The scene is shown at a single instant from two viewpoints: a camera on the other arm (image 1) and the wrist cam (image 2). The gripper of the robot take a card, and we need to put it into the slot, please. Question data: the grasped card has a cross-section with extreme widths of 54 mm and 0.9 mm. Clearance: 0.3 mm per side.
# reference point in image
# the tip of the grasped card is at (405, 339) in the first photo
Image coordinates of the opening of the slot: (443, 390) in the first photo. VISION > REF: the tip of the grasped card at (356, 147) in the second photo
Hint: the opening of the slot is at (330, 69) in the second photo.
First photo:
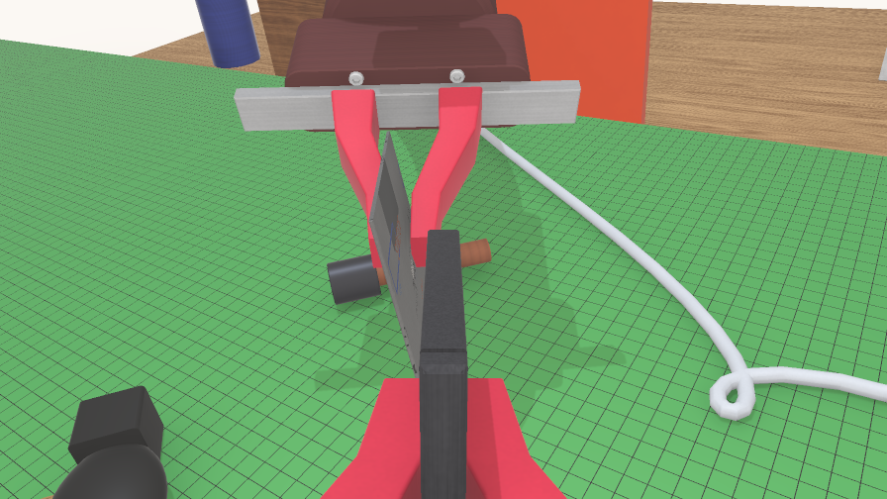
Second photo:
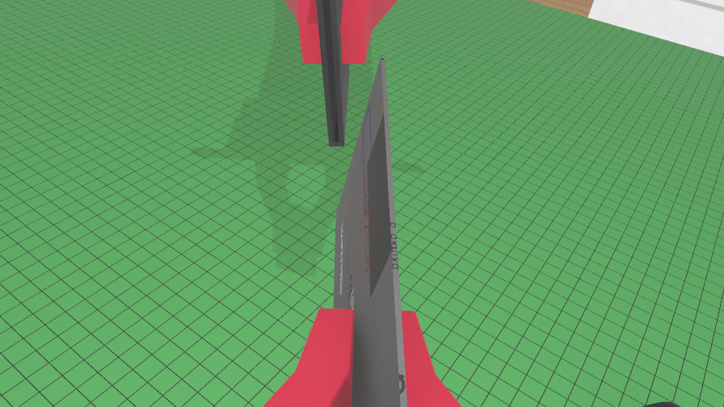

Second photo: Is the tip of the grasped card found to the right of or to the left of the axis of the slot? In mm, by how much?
8.3 mm right

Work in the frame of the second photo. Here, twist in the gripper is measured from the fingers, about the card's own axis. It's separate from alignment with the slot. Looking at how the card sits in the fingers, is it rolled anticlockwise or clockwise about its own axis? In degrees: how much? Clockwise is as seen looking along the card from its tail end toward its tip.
12° clockwise

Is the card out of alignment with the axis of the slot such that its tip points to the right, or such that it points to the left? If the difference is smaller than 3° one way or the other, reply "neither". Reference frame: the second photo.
neither

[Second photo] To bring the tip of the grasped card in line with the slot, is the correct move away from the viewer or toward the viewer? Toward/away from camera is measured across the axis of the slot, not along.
toward

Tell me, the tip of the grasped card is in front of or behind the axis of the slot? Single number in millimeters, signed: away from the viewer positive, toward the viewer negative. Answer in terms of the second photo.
3.9

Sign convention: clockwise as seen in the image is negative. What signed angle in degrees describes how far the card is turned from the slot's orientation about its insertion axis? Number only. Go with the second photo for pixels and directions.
-13

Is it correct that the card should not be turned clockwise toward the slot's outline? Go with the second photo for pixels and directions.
Yes
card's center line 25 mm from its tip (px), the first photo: (407, 288)
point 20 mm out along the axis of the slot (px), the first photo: (443, 332)
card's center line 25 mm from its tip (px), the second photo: (357, 226)
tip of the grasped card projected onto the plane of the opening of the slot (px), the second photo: (359, 84)
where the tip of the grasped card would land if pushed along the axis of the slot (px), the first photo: (398, 414)
